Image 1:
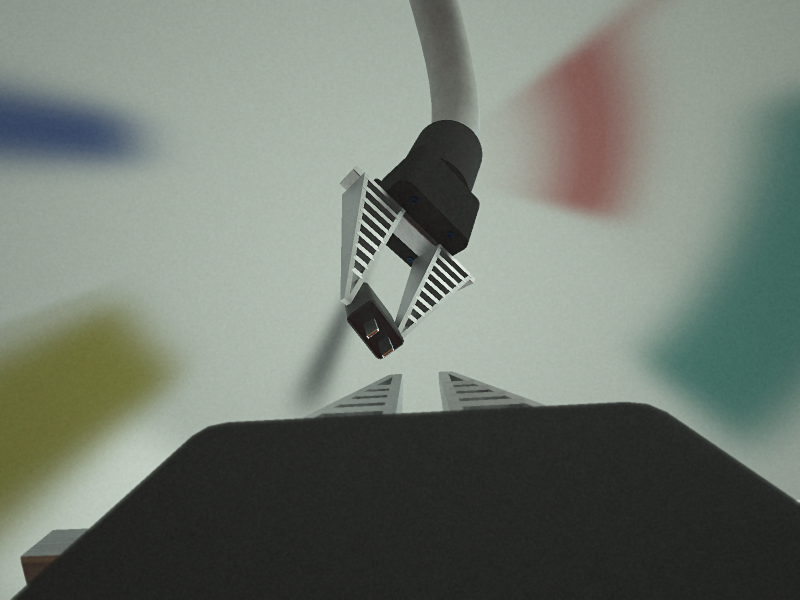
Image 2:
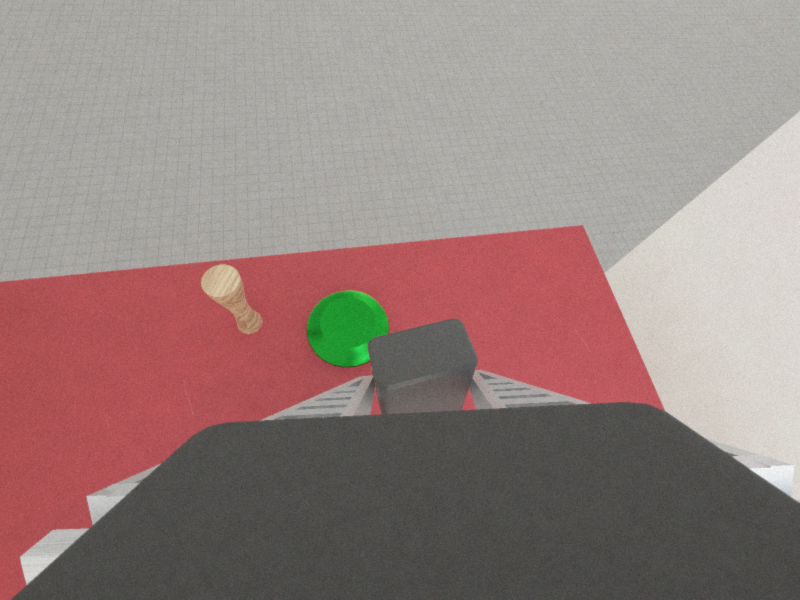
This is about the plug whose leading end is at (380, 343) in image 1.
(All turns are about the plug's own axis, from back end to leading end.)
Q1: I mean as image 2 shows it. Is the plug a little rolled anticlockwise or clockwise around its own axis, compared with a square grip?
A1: Anticlockwise

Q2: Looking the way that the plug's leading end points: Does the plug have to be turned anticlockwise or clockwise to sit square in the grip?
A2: Clockwise

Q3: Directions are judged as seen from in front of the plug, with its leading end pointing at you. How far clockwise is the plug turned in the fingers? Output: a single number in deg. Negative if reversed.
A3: 13.2

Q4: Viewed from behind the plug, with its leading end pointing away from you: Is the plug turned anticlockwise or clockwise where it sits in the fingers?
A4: Anticlockwise
